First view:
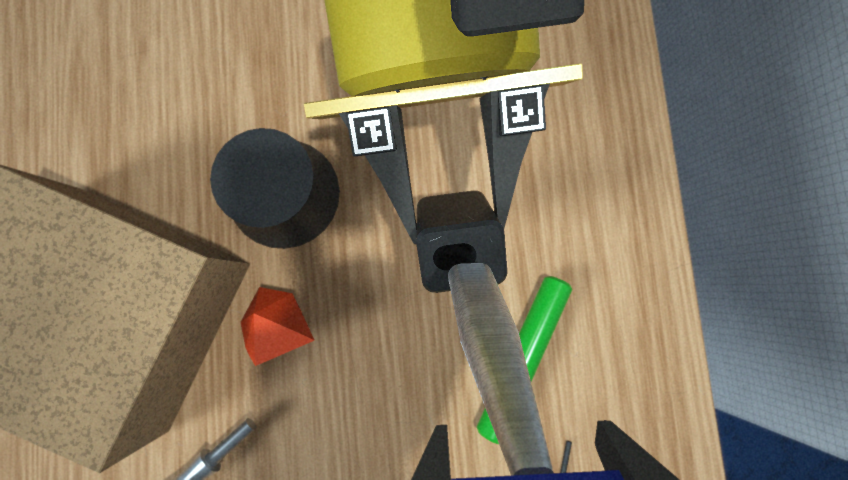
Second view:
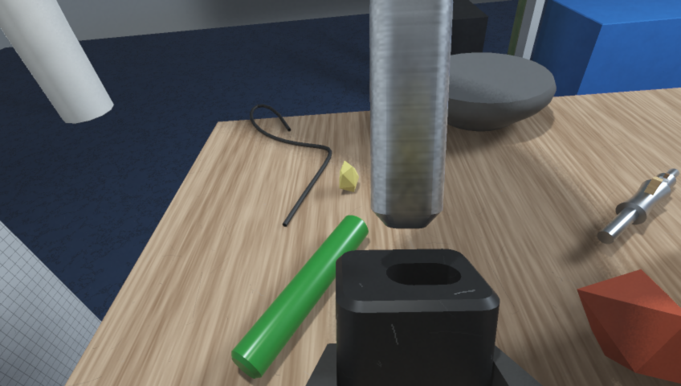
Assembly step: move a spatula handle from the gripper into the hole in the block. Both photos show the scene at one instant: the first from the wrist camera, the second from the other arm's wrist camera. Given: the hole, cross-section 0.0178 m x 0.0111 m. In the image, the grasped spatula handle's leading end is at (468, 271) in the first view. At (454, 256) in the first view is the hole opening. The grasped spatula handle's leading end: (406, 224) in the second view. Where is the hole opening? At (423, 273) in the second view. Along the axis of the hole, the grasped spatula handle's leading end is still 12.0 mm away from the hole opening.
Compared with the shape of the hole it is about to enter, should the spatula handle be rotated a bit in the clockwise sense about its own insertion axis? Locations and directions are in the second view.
No

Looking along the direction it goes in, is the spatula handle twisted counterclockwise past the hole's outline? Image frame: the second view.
No.

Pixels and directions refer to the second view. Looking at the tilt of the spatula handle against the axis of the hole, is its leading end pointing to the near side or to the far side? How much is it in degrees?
Far side, 1°

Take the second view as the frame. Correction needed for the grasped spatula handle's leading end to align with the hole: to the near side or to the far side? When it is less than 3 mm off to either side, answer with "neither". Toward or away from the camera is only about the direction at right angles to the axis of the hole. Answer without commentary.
neither

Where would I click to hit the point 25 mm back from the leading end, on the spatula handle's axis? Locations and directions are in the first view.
(478, 301)

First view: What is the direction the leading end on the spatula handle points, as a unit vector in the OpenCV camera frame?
[-0.03, -0.33, 0.94]

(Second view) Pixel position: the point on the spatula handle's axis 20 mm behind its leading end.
(407, 139)

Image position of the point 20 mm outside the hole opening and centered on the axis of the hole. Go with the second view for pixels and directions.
(427, 192)

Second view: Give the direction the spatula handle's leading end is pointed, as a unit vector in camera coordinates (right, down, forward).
[0.03, 0.96, 0.26]

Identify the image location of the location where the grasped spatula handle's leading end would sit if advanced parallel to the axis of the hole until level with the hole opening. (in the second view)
(404, 270)

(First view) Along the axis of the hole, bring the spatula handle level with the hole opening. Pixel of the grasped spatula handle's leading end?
(465, 259)

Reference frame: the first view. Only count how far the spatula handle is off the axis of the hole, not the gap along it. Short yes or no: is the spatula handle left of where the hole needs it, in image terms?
No

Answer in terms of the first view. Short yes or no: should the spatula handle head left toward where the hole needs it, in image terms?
Yes
